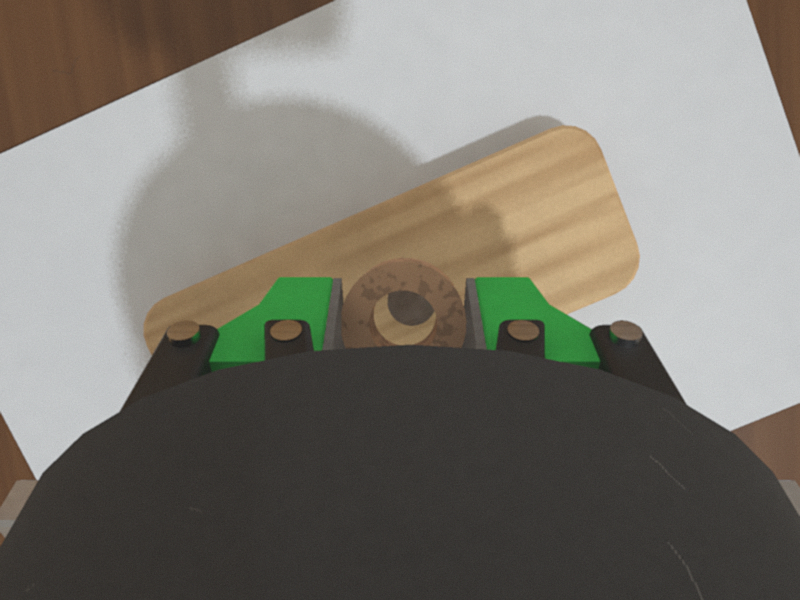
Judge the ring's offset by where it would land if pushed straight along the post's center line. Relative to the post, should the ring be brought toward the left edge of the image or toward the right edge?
It should be brought toward the right edge.
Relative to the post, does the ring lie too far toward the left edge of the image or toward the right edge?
It lies too far toward the left edge.
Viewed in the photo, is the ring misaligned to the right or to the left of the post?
Left
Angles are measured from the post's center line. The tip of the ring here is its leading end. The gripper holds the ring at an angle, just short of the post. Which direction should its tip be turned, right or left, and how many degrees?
Left, 2 degrees
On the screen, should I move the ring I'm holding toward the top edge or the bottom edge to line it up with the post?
top
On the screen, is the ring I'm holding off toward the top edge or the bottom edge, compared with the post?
bottom
